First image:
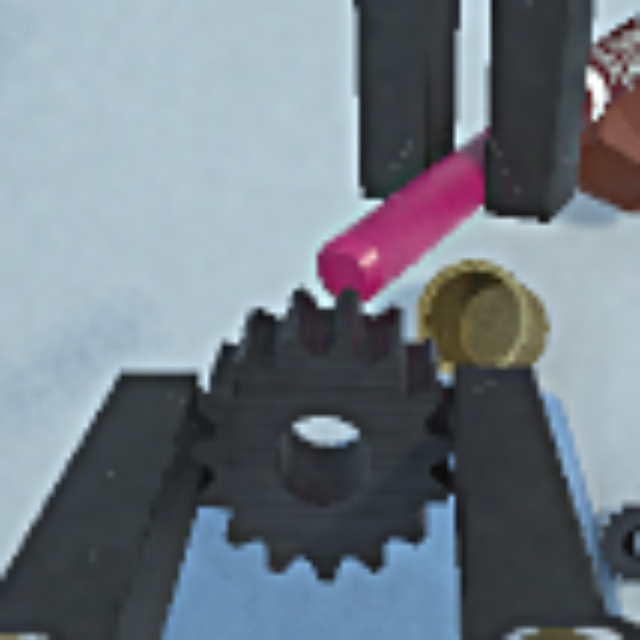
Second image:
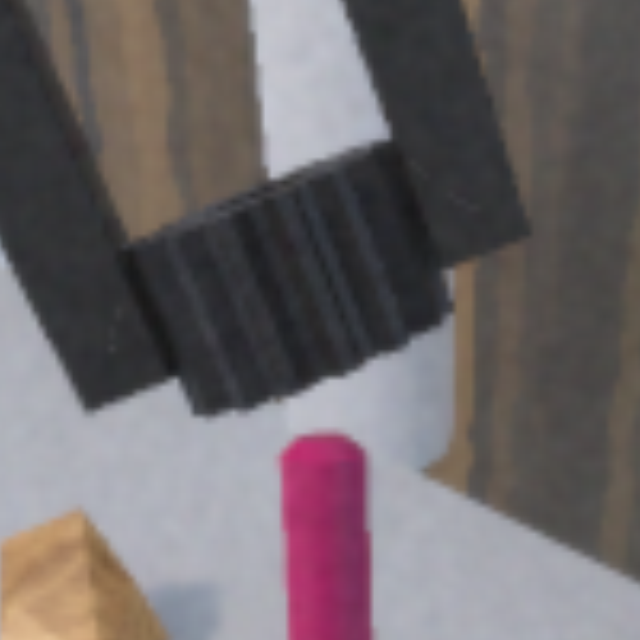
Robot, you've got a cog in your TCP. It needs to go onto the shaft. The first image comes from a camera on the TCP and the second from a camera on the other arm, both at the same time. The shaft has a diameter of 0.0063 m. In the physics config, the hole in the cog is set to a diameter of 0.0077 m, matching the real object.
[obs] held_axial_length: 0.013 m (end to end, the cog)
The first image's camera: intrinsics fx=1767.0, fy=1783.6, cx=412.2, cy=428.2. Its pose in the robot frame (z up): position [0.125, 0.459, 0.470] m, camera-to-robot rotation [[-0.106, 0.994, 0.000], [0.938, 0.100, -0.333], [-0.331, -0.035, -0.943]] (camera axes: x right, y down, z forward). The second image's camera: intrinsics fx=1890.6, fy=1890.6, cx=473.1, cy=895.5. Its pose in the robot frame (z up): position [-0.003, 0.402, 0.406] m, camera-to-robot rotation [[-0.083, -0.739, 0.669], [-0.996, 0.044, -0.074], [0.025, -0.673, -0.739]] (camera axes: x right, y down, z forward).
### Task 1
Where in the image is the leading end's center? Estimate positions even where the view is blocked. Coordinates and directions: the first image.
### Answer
(329, 404)
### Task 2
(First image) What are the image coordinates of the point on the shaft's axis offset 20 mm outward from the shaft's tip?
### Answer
(245, 351)
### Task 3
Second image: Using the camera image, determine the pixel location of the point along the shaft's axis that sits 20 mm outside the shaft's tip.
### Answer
(309, 136)
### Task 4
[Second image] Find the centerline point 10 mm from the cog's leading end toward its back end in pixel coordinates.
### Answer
(271, 230)
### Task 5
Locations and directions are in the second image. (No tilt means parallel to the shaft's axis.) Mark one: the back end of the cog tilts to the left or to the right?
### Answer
left
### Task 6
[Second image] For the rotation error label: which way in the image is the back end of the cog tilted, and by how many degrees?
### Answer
Left, 20°
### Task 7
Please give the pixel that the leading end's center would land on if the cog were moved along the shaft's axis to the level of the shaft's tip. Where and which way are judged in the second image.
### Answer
(326, 412)
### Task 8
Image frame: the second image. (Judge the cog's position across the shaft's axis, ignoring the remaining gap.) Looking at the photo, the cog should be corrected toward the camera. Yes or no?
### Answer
Yes
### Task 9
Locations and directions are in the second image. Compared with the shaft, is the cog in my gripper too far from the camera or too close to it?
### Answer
It's too far from the camera.
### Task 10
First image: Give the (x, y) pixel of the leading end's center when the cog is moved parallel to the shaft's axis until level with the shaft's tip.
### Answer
(346, 388)
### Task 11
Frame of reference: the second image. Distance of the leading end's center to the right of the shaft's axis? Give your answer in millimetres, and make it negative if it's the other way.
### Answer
0.3
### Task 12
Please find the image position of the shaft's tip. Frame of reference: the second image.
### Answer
(322, 437)
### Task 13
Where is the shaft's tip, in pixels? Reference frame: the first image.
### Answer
(344, 274)
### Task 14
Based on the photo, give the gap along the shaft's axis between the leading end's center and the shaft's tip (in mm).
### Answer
3.8
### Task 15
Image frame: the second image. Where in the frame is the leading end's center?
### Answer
(323, 360)
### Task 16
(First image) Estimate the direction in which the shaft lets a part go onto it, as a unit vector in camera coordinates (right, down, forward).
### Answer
[0.35, -0.37, 0.86]
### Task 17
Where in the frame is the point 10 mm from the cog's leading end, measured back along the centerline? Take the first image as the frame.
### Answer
(323, 448)
